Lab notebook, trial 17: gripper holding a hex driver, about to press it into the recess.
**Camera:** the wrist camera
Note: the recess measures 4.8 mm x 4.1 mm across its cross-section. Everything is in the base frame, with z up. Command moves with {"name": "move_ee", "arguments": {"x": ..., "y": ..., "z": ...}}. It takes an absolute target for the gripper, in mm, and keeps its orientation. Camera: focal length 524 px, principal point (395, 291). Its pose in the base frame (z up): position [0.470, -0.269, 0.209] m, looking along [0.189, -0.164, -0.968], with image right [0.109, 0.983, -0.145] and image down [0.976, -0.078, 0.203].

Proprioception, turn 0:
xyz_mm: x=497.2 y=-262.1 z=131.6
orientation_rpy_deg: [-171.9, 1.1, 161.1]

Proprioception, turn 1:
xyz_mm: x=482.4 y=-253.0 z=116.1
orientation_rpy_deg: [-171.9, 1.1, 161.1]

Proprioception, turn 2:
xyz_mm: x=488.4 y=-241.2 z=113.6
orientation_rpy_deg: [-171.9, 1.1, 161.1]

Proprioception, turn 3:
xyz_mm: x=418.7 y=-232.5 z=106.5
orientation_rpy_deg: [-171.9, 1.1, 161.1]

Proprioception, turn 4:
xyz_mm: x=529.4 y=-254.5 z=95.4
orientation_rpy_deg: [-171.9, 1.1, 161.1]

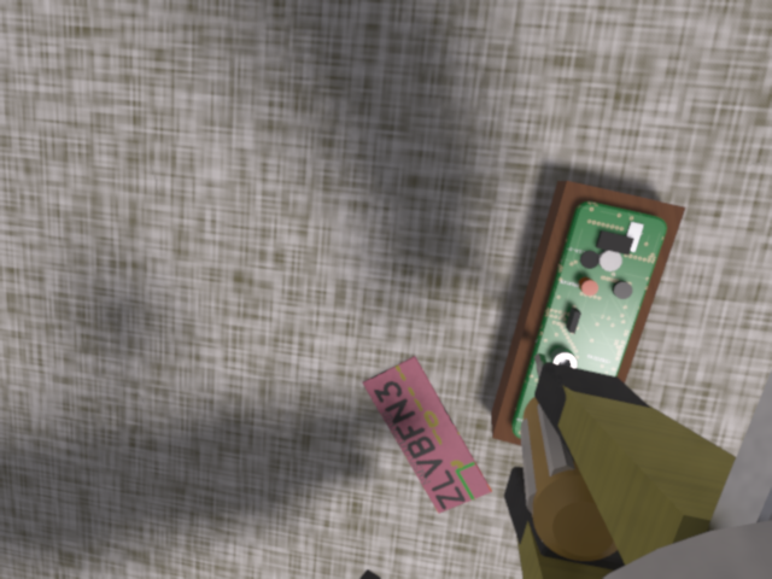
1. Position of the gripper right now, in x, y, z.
x=529.4 y=-254.5 z=95.4

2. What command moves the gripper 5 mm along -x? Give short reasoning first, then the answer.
Now at x=529.4 y=-254.5 z=95.4
Move by x=-5.0 y=0.0 z=0.0
x: 529.4 - 5.0 = 524.4
y: -254.5 + 0.0 = -254.5
z: 95.4 + 0.0 = 95.4
Answer: {"name": "move_ee", "arguments": {"x": 524.4, "y": -254.5, "z": 95.4}}

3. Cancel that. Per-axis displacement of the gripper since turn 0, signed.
x=32.2 y=7.6 z=-36.2

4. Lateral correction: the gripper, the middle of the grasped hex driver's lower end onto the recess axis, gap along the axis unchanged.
{"name": "move_ee", "arguments": {"x": 532.1, "y": -246.4, "z": 95.4}}
